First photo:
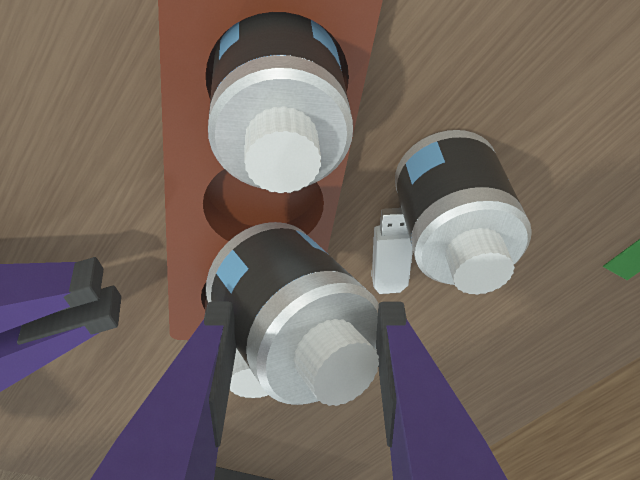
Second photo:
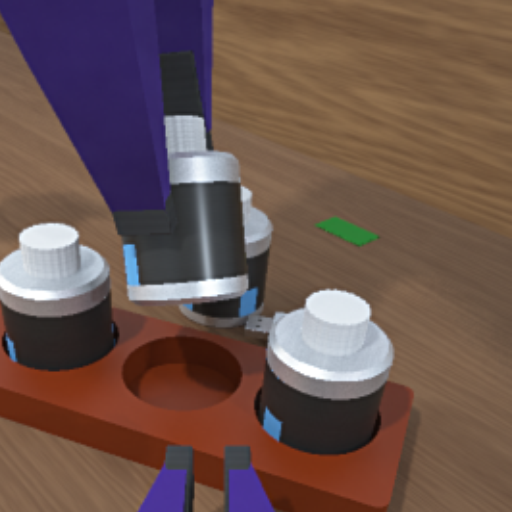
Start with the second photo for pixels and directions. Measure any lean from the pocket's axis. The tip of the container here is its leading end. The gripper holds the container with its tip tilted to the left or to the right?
The tip is tilted to the right.

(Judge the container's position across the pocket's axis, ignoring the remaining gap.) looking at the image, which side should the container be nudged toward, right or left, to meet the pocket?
left

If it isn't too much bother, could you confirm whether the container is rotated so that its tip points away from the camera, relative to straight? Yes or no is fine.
No

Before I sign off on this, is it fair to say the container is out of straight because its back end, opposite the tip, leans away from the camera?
Yes

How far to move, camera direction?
2 mm away from the camera.
